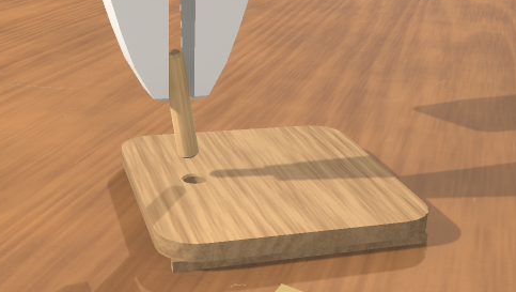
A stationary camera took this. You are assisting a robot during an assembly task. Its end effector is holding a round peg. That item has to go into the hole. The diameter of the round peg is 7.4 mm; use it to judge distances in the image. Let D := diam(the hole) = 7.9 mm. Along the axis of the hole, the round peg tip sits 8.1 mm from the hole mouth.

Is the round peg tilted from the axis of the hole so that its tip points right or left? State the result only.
right
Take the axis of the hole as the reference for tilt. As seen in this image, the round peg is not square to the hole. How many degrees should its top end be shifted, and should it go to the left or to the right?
8 degrees, to the right
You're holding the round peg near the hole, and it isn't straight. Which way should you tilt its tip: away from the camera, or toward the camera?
toward
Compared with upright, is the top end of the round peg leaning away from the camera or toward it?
toward
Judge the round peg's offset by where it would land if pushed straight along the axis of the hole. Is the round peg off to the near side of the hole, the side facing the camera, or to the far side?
far
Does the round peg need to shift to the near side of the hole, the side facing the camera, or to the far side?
near
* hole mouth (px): [194, 178]
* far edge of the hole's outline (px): [194, 174]
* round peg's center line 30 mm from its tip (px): [175, 76]
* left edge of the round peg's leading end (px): [181, 155]
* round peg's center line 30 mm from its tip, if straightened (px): [188, 72]
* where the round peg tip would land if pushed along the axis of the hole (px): [188, 175]
